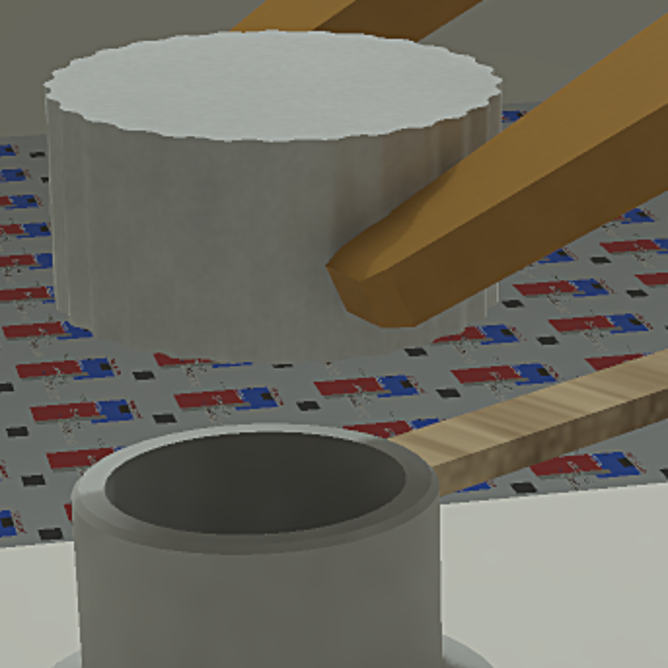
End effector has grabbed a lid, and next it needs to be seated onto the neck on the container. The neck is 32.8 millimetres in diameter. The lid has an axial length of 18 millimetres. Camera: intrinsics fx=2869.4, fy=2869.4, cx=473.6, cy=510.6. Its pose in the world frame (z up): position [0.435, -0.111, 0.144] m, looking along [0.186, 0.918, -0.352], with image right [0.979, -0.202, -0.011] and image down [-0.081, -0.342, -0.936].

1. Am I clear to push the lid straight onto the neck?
Not yet. Shift the lid 2.5 mm left and 6.3 mm away from the camera. Then slide it straight on.
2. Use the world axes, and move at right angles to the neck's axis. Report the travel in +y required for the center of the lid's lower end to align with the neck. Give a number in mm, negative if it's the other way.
6.6
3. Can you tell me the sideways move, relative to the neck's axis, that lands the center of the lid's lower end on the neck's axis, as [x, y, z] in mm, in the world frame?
[-1.7, 6.6, 0.0]
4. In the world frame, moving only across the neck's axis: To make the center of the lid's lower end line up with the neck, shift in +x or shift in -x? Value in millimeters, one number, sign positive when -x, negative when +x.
1.7
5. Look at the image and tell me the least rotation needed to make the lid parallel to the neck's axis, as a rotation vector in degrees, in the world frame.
[-2, -1, 0]
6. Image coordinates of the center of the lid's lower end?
[277, 290]
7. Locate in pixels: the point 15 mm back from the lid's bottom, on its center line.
[274, 118]
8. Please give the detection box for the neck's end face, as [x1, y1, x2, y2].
[78, 423, 431, 544]
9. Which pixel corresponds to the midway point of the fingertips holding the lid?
[226, 236]
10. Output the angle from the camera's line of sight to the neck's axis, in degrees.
70°
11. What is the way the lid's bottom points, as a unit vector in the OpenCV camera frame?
[-0.01, 0.92, 0.38]
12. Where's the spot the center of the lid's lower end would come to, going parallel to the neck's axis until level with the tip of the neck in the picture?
[285, 504]
